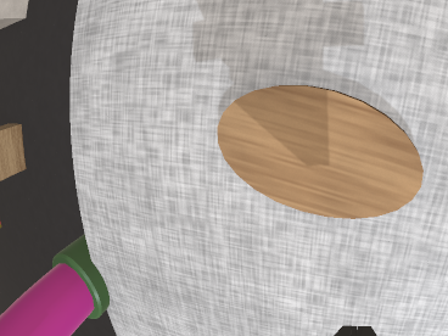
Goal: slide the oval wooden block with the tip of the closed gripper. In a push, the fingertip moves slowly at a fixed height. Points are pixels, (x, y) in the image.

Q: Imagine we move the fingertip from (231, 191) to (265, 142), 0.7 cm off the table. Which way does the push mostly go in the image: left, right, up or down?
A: up

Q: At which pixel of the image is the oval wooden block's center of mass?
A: (317, 151)

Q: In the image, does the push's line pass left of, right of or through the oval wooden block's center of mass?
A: Left of it

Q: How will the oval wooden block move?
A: It slides, and turns clockwise by about 20° (seen from above).
